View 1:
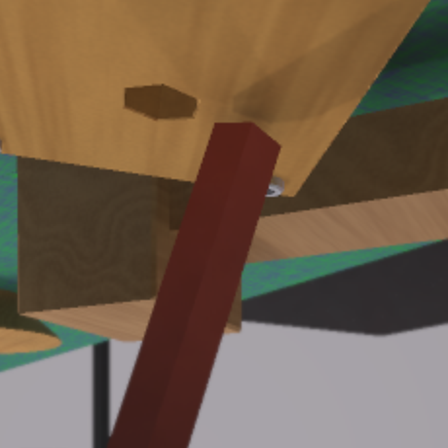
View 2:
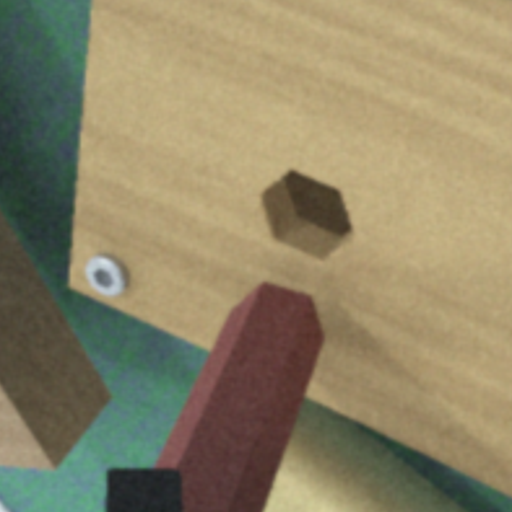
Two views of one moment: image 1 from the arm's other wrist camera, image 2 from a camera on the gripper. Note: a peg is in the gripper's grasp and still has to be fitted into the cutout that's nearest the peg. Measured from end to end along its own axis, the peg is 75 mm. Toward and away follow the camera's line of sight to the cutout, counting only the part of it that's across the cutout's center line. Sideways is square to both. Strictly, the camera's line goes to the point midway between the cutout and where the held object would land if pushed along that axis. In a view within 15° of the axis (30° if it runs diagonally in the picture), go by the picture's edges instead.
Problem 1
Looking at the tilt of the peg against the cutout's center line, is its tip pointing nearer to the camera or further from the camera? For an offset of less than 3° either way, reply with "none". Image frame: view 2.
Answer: further

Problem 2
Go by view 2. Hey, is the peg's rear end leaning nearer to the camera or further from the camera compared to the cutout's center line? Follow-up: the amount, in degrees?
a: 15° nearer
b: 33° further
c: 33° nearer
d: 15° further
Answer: a

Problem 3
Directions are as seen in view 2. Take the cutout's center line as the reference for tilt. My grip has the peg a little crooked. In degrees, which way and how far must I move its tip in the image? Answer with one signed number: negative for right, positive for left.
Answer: -8°

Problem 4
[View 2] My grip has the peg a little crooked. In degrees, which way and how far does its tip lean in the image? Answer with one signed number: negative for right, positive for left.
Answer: 8°

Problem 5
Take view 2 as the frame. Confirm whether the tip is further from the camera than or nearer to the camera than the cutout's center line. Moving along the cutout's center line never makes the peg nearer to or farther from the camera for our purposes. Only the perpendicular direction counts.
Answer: further
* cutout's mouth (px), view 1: (160, 103)
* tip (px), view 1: (243, 146)
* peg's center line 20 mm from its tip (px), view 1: (199, 283)
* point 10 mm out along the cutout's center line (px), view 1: (150, 181)
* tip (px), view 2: (278, 324)
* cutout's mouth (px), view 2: (306, 217)
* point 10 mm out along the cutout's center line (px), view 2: (262, 267)
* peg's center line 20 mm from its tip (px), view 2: (234, 426)
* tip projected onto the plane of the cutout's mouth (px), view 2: (295, 303)
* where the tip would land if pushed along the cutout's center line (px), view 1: (248, 114)
